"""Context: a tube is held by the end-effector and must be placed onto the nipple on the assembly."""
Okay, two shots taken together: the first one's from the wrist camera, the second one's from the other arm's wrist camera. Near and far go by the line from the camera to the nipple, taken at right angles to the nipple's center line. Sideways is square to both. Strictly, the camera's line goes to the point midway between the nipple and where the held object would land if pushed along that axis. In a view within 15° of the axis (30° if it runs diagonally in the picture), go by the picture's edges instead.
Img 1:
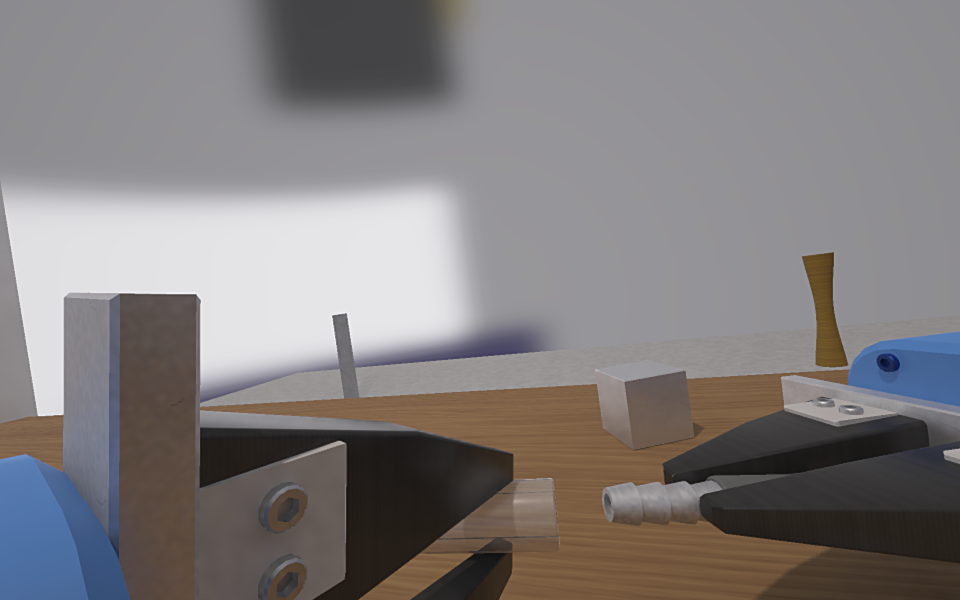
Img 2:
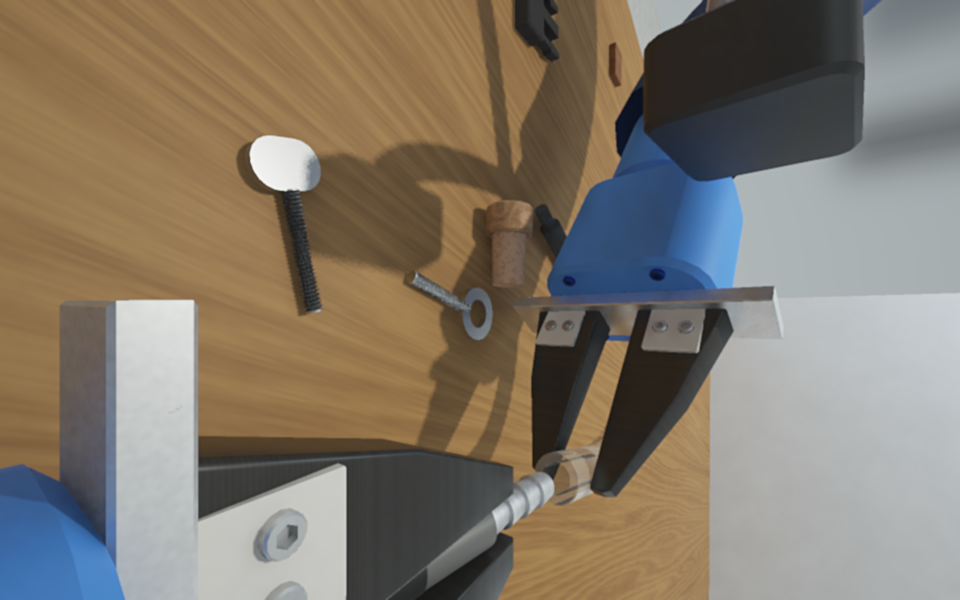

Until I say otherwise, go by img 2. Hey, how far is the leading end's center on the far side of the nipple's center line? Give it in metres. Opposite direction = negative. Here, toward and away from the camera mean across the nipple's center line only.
0.0039
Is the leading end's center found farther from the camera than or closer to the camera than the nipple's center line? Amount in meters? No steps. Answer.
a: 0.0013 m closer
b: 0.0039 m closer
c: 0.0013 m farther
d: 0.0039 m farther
d
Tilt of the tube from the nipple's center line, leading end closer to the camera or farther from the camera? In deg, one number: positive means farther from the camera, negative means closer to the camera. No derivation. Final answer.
-13
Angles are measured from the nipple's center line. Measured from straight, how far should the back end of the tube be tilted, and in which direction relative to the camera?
13°, toward the camera
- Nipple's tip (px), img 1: (607, 504)
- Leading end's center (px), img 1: (556, 513)
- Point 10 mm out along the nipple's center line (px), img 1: (561, 505)
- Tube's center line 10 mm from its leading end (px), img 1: (510, 514)
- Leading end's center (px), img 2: (555, 478)
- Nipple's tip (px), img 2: (543, 484)
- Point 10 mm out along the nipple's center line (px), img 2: (564, 472)
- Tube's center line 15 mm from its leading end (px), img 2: (576, 472)
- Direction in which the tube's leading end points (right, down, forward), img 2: [-0.58, -0.21, -0.79]
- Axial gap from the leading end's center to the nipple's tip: 0.0104 m
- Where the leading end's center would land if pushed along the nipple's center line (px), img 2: (534, 491)
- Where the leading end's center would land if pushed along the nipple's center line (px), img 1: (603, 512)
